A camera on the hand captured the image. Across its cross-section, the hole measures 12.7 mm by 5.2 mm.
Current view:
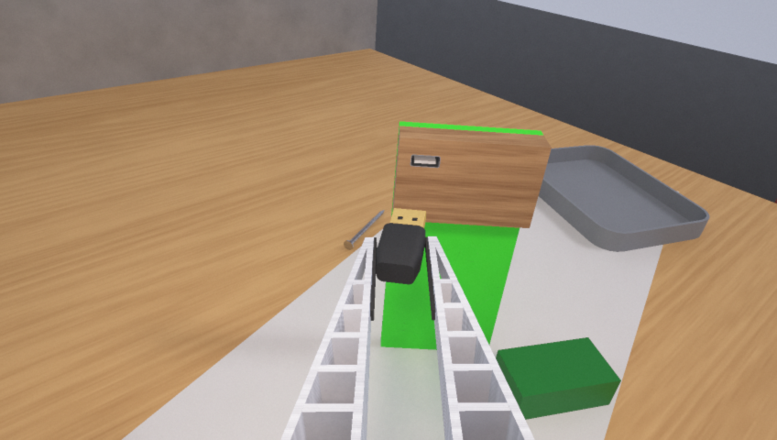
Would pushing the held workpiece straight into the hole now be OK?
No. Tilt the held workpiece's back end 11 degrees right and 5 degrees toward the camera, pivoting on its tip. Roll it 5 degrees clockwise, as seen from its back end. Move the held workpiece 8 mm right and 2 mm away from the camera. Then push it straight in.
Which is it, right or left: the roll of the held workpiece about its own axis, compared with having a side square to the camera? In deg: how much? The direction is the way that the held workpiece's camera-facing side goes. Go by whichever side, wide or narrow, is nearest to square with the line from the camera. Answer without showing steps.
left, 11 degrees
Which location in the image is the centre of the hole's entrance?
[425, 161]
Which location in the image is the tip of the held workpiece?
[409, 213]
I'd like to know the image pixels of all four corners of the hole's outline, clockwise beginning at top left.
[411, 155], [440, 156], [438, 167], [410, 165]
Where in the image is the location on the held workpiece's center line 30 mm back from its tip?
[396, 270]
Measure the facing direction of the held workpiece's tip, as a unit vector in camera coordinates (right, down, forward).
[0.19, -0.62, 0.76]
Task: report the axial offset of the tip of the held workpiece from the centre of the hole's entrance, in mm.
46 mm
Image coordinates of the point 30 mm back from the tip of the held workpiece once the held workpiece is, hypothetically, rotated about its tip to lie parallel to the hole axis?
[412, 264]
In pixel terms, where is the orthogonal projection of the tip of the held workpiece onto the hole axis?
[432, 215]
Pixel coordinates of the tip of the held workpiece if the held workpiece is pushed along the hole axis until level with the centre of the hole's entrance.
[406, 159]
